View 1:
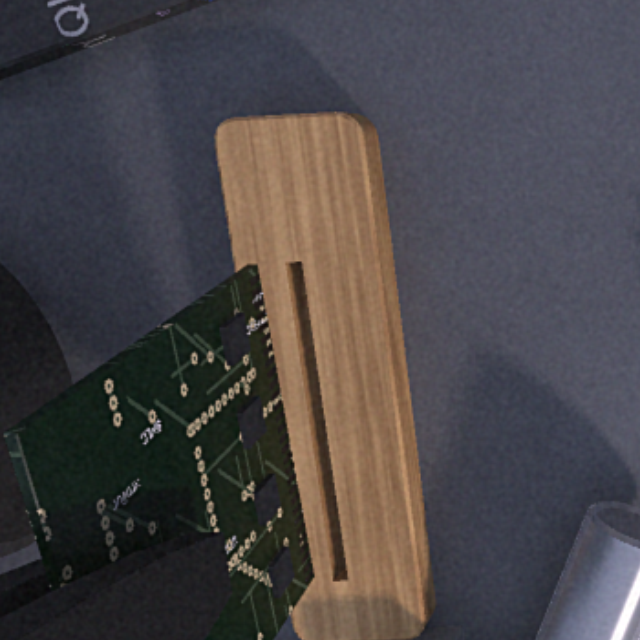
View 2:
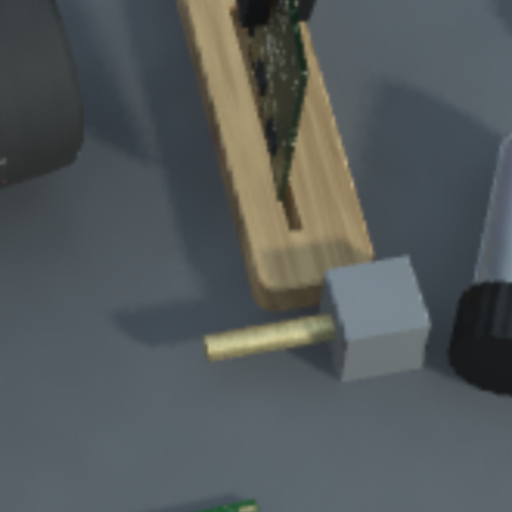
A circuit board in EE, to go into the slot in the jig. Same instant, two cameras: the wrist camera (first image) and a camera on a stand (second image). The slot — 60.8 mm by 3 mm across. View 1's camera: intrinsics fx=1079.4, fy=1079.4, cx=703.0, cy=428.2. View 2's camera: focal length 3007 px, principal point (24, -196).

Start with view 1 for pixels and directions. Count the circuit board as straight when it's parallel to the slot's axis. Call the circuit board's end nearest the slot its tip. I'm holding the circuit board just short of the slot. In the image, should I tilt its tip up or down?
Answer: Down
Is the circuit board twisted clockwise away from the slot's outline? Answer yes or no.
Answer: Yes
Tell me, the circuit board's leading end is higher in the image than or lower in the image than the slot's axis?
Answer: higher
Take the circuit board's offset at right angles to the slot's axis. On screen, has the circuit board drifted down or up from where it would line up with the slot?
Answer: Up
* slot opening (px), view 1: (318, 427)
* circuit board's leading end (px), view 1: (283, 430)
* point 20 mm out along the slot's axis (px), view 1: (276, 458)
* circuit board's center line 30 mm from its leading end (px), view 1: (206, 516)
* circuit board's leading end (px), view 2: (258, 75)
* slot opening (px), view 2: (264, 114)
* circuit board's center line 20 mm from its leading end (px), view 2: (264, 35)
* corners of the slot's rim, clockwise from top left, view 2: (227, 6), (240, 4), (303, 230), (289, 232)
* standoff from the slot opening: 11 mm
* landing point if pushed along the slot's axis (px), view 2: (254, 105)
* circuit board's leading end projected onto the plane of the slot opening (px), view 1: (307, 414)
